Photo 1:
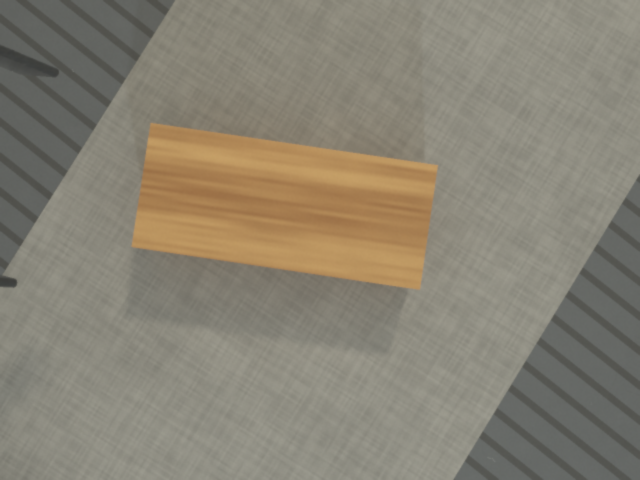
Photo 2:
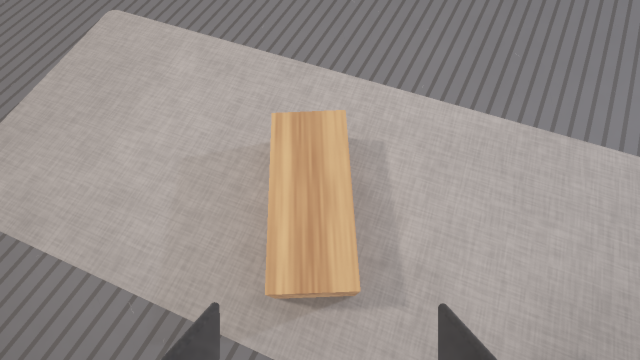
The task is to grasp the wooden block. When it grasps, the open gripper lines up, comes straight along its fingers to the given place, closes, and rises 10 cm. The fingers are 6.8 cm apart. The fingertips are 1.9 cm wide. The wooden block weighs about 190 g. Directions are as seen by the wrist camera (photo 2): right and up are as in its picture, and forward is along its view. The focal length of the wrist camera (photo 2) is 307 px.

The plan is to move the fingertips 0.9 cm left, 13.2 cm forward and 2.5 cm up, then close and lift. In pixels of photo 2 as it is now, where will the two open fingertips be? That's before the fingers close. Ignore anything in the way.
[265, 210] and [357, 210]

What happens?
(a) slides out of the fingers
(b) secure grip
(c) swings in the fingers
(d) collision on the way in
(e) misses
b
